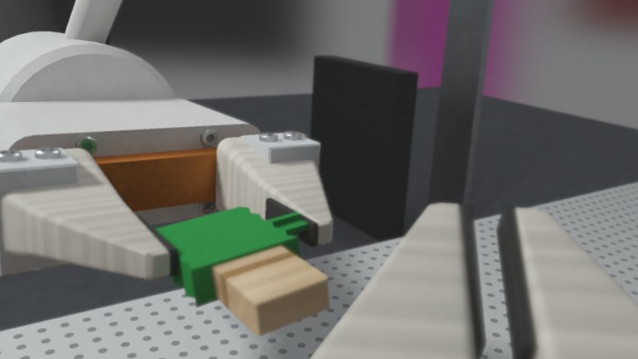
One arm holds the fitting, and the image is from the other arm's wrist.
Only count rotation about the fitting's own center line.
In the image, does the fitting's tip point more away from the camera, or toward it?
toward
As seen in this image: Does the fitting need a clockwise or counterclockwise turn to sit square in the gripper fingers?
clockwise
